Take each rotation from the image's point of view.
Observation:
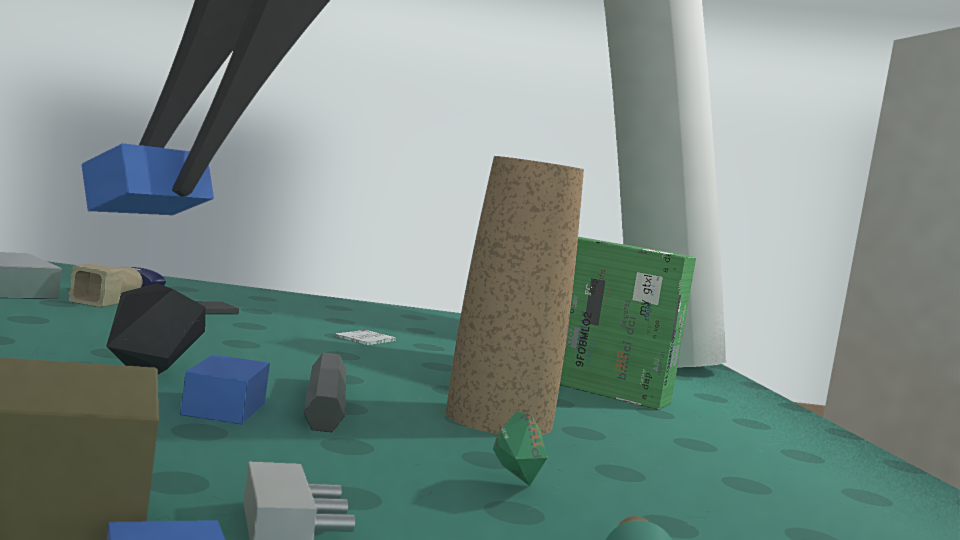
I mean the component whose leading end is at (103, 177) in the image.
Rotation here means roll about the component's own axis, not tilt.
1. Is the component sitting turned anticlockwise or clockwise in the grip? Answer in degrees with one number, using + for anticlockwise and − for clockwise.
16
